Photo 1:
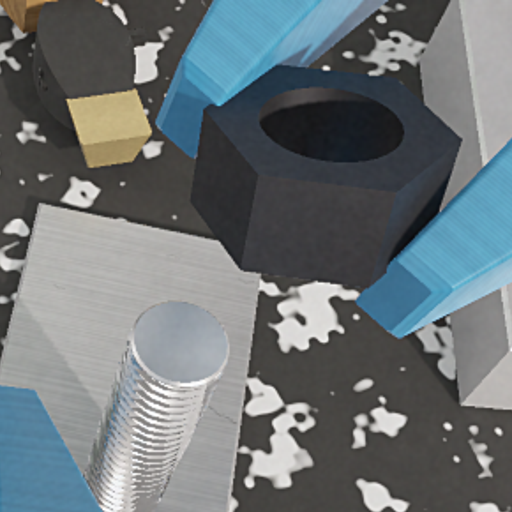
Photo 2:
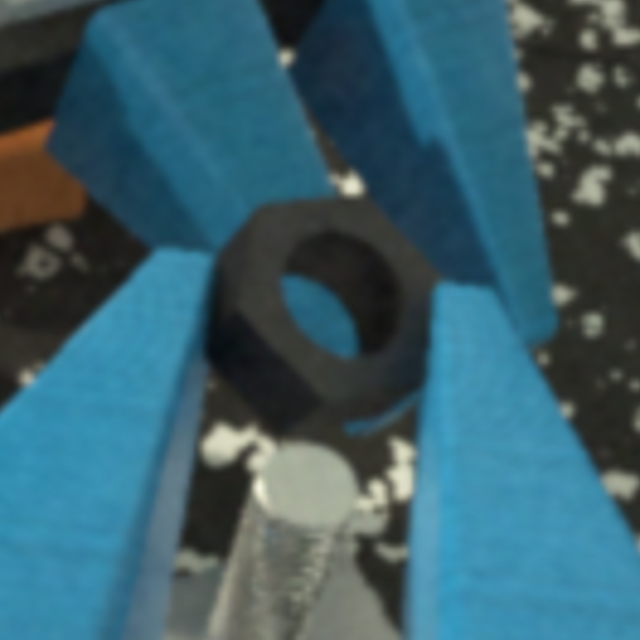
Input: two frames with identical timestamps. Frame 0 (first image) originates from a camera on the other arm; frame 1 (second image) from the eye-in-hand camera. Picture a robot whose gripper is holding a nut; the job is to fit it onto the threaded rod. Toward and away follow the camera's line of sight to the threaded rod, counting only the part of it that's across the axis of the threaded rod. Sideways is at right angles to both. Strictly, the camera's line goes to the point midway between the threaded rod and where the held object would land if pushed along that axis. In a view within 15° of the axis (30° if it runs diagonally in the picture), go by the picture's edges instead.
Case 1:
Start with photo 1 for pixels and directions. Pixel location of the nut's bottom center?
(308, 220)

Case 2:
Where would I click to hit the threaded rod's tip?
(180, 341)

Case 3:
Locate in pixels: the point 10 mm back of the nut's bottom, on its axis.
(330, 125)

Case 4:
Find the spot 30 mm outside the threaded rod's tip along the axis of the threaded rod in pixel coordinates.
(247, 177)

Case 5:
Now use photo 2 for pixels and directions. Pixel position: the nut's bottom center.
(298, 335)

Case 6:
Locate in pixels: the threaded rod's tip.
(309, 485)

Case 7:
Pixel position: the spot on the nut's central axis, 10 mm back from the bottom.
(344, 293)

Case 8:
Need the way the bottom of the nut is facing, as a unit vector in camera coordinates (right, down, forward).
[-0.47, 0.38, 0.80]

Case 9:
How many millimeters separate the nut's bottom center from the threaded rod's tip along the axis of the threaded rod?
28 mm

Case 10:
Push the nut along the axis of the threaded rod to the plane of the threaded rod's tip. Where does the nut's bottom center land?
(250, 490)

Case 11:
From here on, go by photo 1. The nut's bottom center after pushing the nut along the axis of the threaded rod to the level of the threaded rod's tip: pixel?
(235, 365)

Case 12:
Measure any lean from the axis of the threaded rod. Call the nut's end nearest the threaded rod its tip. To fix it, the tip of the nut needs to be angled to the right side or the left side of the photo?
It needs to be angled to the left side.

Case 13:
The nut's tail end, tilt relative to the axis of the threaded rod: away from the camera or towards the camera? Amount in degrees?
15.6 degrees away
